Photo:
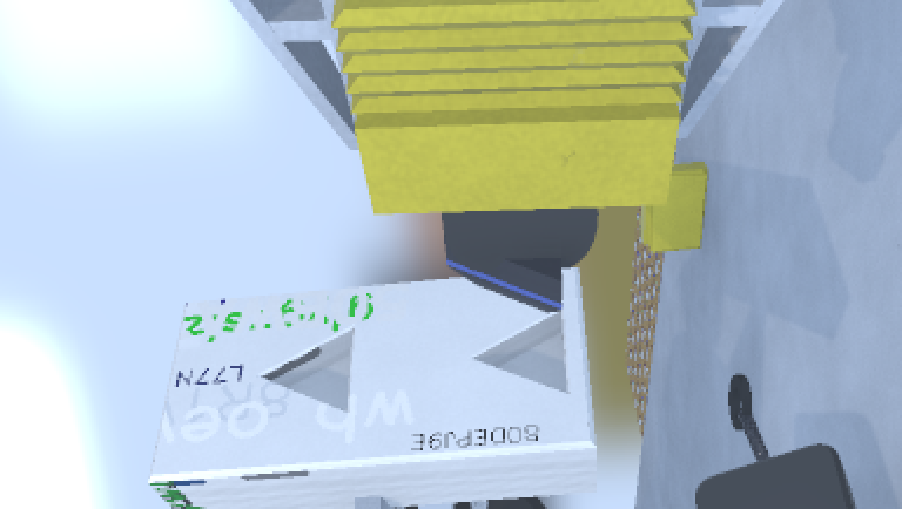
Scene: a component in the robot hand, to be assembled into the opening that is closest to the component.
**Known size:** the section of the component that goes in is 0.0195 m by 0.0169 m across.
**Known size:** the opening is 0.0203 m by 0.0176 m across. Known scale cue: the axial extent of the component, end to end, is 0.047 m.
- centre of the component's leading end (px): [522, 283]
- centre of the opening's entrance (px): [533, 351]
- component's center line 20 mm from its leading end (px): [518, 169]
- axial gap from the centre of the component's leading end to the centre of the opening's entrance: 25.3 mm
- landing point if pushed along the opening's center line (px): [534, 386]
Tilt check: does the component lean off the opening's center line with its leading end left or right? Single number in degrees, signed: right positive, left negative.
-4
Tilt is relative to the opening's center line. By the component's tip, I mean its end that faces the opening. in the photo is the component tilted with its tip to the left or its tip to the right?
left
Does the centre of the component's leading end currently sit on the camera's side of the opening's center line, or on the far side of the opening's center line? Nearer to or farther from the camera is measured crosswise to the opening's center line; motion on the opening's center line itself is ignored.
camera's side
